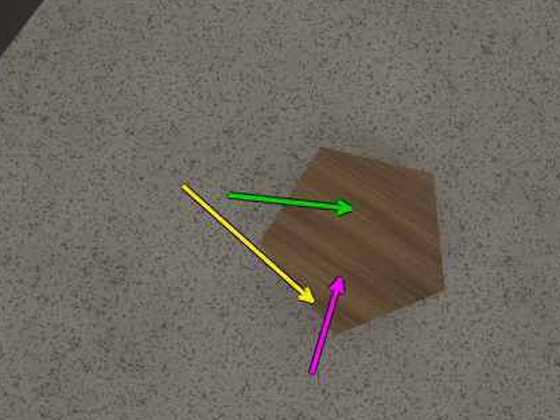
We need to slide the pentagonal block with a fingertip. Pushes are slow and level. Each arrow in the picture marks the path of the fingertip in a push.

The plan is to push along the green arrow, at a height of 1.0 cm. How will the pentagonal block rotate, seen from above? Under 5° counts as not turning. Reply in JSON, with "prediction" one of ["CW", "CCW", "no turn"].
{"prediction": "CW"}
